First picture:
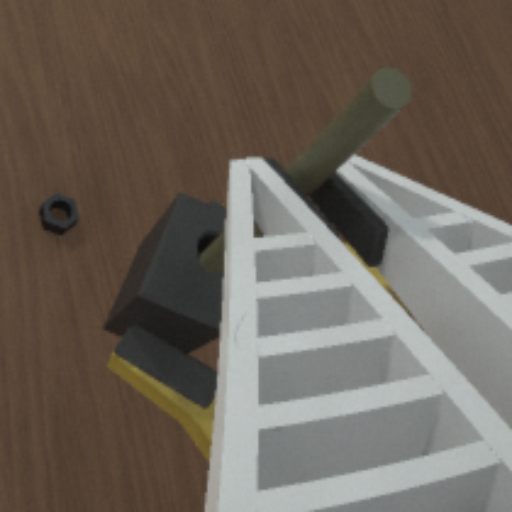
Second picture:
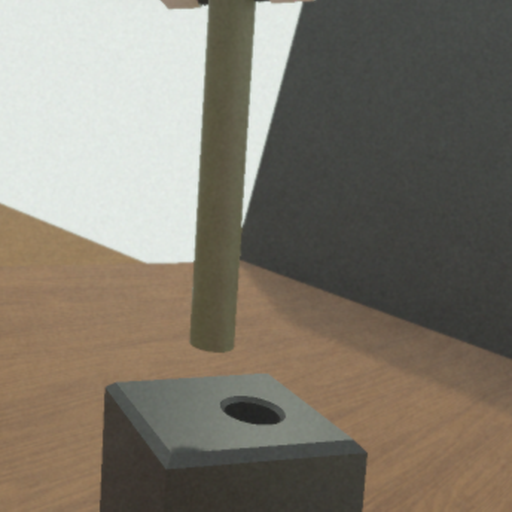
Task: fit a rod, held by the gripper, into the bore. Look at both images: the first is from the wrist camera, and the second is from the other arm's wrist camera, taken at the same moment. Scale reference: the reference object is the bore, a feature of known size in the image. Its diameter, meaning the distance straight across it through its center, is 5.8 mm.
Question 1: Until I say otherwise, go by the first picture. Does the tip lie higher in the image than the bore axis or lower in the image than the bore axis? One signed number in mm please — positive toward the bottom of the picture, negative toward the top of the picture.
4

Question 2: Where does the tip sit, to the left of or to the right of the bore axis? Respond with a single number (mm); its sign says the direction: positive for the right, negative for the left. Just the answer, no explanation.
-3

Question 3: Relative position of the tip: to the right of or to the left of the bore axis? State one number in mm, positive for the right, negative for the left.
-3
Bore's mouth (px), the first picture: (213, 247)
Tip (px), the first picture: (212, 260)
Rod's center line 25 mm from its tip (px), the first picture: (259, 218)
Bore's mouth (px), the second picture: (252, 409)
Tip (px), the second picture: (211, 344)
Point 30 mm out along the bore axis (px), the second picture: (270, 137)
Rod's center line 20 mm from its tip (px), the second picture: (222, 160)
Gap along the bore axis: 7 mm
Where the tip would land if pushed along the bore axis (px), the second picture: (207, 410)
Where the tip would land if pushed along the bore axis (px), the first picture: (201, 270)

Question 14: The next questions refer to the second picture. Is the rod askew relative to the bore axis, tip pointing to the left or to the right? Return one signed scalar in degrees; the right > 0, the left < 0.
0
